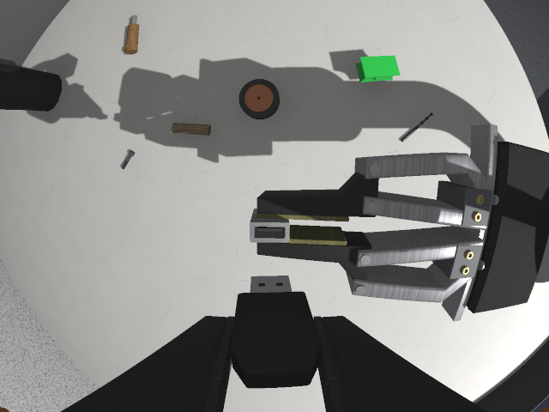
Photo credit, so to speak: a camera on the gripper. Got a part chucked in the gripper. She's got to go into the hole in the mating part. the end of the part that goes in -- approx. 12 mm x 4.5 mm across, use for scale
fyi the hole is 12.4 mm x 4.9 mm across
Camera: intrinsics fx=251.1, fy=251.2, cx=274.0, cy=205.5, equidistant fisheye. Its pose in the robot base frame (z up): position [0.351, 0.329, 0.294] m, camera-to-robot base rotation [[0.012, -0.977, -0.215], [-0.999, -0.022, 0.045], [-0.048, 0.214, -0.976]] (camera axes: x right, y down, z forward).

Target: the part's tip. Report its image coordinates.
(269, 281)

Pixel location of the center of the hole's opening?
(269, 232)

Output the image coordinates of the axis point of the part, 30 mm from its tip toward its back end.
(275, 346)

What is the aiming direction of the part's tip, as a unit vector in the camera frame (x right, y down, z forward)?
[-0.06, -0.21, 0.98]

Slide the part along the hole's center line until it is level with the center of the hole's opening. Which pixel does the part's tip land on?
(270, 252)

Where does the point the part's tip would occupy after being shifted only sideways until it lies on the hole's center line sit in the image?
(269, 256)

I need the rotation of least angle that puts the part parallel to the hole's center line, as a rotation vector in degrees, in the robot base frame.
[-2, 0, 0]

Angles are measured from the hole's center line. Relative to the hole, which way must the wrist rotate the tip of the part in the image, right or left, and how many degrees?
Right, 2 degrees

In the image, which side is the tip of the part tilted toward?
Left

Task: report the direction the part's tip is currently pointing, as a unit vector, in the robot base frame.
[0.00, 0.10, -0.99]

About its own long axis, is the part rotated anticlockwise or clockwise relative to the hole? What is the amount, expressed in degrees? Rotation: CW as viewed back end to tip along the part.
anticlockwise, 1°

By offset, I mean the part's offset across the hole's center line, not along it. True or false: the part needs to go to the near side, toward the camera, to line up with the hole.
True

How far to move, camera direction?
8.8 mm toward the camera.

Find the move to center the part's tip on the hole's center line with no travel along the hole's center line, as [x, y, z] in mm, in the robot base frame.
[8.8, 0.3, 0.0]

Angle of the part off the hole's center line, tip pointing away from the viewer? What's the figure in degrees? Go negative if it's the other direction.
0

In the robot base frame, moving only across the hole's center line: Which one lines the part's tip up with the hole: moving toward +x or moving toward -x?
+x
